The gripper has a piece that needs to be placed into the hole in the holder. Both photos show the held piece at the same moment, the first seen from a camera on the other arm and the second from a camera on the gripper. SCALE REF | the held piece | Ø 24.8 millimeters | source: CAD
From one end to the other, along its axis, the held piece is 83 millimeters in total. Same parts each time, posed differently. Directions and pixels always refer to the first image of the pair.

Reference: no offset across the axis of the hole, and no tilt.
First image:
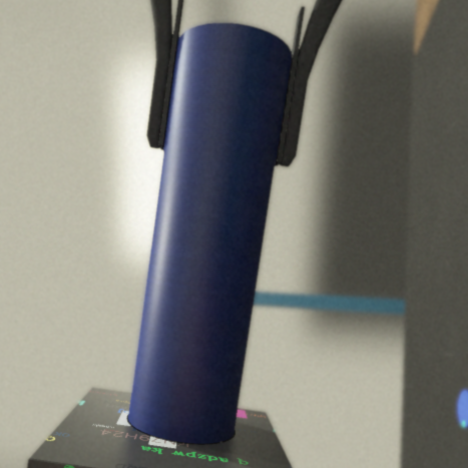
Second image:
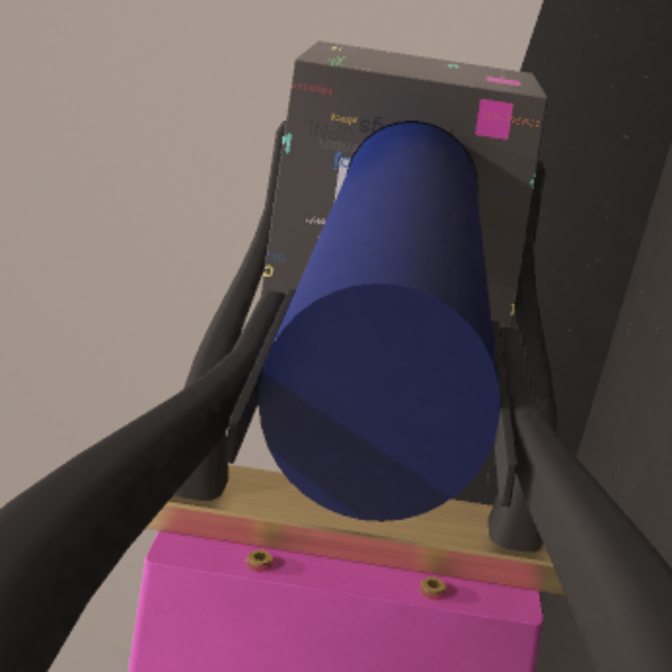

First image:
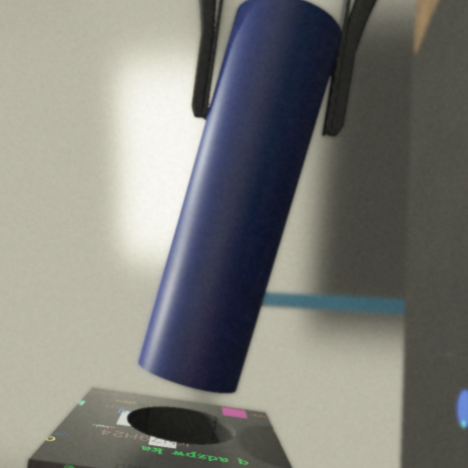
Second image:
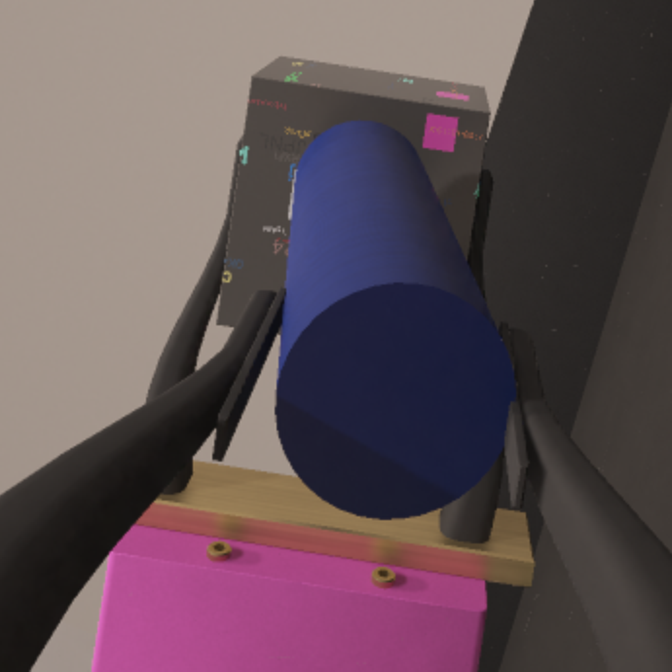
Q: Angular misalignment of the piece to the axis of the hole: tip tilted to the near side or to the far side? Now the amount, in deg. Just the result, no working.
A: 1 deg to the near side
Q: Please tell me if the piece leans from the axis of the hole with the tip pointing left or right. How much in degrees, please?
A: 8 deg left
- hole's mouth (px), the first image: (181, 423)
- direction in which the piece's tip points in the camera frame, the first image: [-0.27, 0.96, 0.07]
